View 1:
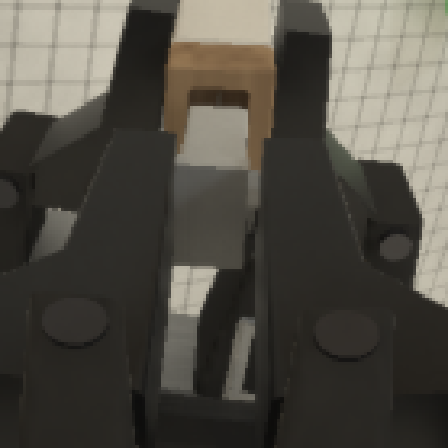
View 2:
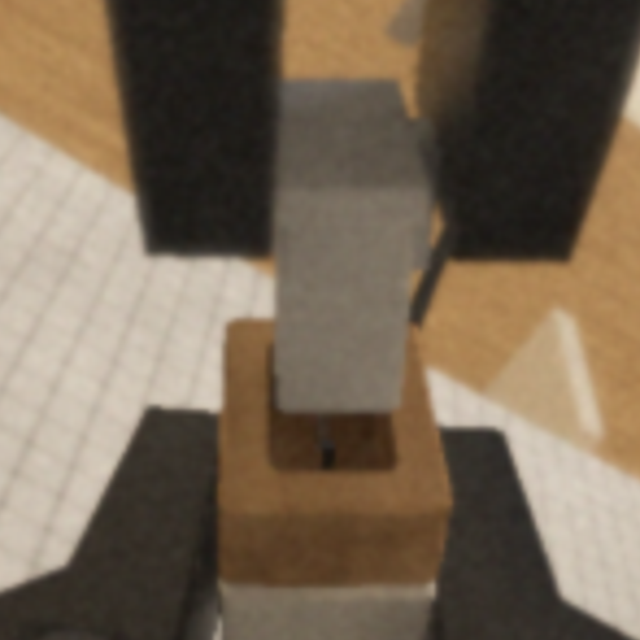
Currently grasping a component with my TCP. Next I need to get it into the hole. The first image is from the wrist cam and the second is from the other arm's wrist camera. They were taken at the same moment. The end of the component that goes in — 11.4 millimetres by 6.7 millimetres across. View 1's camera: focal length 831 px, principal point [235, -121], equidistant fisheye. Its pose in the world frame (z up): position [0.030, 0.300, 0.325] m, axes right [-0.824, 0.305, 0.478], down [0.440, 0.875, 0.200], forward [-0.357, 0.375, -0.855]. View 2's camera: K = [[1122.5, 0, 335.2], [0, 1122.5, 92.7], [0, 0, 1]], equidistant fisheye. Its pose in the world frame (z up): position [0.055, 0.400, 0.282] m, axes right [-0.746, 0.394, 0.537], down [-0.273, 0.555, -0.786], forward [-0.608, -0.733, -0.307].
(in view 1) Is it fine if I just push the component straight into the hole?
Yes. It's lined up and straight, so guide it straight in.
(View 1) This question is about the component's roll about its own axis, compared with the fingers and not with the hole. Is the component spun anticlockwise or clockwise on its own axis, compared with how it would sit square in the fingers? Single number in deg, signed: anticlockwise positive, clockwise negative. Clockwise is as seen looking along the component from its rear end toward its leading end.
0
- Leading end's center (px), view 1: [216, 148]
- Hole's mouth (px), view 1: [217, 131]
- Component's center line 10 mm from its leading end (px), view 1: [212, 195]
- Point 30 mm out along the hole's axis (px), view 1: [208, 299]
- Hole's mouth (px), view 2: [328, 402]
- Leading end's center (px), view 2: [332, 351]
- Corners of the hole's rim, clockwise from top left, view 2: [266, 340], [380, 341], [400, 473], [268, 472]
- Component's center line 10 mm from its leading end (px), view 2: [340, 202]
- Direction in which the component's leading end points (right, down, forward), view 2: [-0.04, 0.91, 0.41]
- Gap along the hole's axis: 4 mm
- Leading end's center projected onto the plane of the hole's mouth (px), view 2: [328, 401]
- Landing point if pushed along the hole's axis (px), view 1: [217, 131]
